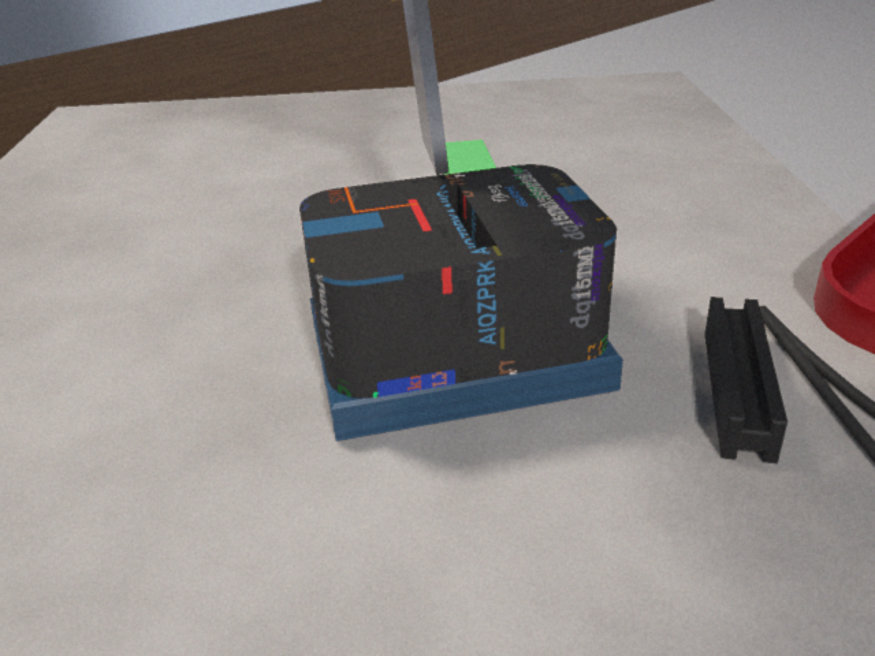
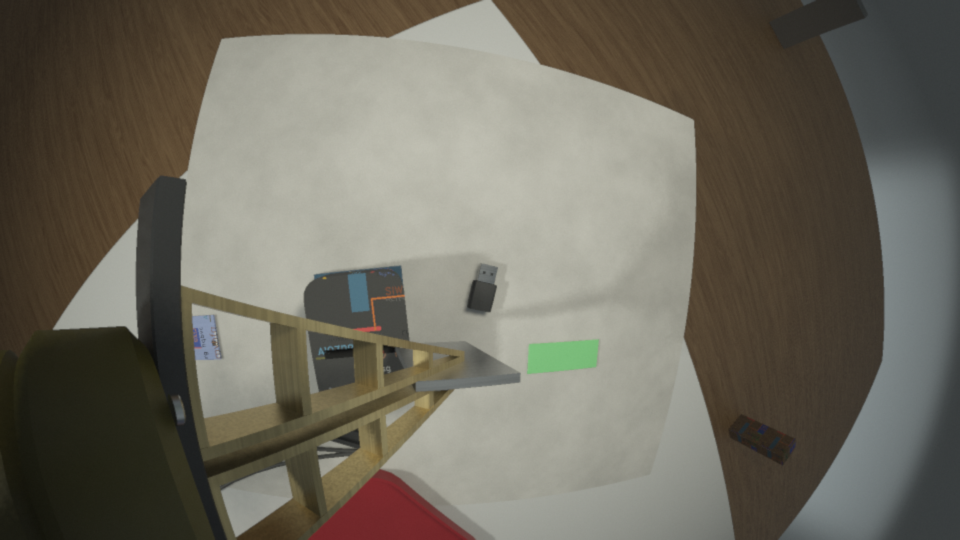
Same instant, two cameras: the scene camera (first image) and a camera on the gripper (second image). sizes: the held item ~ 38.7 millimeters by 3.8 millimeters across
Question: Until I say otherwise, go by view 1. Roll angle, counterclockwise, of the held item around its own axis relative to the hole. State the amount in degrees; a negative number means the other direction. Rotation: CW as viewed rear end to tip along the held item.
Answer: -6

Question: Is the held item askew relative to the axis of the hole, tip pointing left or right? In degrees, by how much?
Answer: 5 degrees right

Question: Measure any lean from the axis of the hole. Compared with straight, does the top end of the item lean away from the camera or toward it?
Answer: away

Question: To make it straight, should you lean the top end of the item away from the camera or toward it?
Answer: toward

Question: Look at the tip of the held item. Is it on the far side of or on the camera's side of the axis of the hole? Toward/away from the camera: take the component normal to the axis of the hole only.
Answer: far side

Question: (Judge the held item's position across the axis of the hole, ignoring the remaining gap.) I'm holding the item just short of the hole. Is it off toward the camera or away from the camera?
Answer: It's off away from the camera.
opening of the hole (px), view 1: (466, 213)
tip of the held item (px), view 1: (435, 155)
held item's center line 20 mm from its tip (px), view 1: (425, 87)
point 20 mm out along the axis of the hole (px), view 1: (464, 139)
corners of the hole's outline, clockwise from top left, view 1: (439, 185), (456, 183), (497, 245), (476, 248)
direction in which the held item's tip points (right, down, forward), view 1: [0.13, 0.87, 0.47]
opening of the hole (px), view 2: (359, 351)
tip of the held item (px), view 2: (430, 345)
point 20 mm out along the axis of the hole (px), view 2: (356, 362)
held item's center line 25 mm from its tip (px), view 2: (440, 355)
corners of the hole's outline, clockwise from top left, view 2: (323, 350), (395, 343), (396, 352), (325, 359)
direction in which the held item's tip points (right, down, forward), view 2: [-0.29, 0.00, 0.96]
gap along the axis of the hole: 1.9 mm
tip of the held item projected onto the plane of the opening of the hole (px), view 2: (430, 344)
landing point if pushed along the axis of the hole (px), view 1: (435, 161)

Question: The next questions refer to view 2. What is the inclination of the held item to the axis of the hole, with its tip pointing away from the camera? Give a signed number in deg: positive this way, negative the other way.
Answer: 4

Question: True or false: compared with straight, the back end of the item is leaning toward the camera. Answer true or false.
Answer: true
